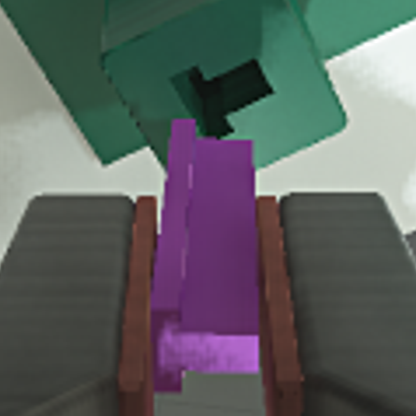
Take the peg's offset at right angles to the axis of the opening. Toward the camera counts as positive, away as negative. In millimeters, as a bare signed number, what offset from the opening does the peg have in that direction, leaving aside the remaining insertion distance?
-2.8
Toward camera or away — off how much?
2.8 mm away from the camera.
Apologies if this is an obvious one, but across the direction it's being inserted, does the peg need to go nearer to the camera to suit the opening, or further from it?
nearer
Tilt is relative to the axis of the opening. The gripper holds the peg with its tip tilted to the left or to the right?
The tip is tilted to the right.
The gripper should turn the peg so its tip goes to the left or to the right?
So the tip goes to the left.
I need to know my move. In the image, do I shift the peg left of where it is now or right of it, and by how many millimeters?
Right of it, 2.4 mm
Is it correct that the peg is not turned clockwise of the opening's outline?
No
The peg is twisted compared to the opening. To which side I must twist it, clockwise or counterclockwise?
Counterclockwise
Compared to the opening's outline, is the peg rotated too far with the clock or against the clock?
with
